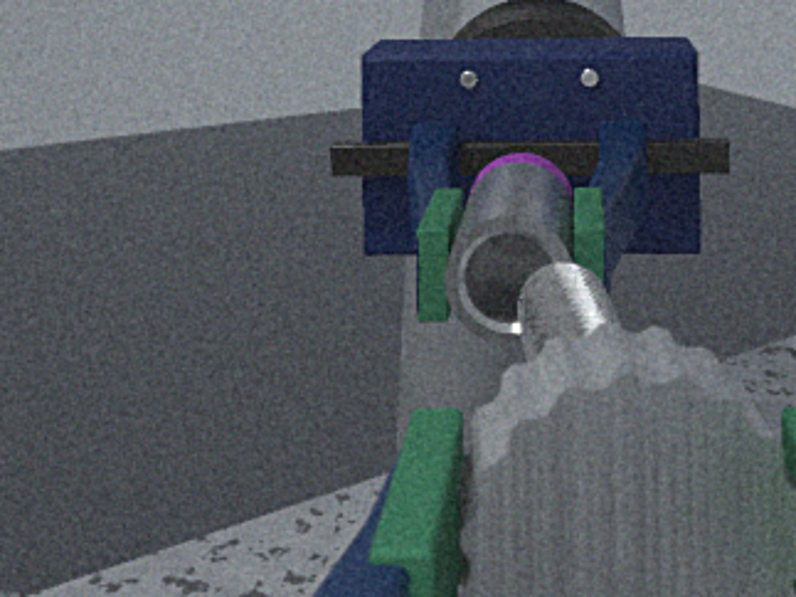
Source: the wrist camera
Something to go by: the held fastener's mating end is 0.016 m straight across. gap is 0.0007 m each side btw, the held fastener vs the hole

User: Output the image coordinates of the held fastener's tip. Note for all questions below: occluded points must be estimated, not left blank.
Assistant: (562, 306)
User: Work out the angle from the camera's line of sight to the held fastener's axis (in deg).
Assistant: 20
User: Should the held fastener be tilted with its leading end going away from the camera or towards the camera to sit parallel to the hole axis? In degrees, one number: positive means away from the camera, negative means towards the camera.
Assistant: -1
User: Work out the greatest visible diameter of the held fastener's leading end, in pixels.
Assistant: 86
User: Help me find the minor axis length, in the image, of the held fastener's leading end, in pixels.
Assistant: 82
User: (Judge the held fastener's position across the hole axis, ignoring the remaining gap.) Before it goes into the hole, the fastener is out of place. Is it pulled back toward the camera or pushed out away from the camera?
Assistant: Pulled back
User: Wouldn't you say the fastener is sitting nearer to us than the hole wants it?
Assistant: Yes
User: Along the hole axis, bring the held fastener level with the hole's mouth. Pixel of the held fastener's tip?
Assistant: (563, 262)
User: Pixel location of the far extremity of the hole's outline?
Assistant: (505, 326)
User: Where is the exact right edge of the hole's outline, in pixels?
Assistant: (554, 285)
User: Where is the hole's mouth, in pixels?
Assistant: (509, 280)
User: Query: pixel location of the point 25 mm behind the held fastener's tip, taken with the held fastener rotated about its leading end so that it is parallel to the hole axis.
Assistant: (560, 363)
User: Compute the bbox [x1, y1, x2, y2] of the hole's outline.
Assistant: [464, 235, 554, 325]
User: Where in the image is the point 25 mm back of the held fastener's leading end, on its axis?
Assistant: (579, 363)
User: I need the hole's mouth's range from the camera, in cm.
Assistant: 24.6 cm
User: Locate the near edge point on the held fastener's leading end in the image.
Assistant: (566, 263)
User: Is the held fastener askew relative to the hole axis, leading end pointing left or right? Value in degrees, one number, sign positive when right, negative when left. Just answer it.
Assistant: -7
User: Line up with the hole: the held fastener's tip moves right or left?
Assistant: Left
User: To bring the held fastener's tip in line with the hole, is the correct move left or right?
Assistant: Left
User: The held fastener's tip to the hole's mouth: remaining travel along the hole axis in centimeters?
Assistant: 2.4 cm
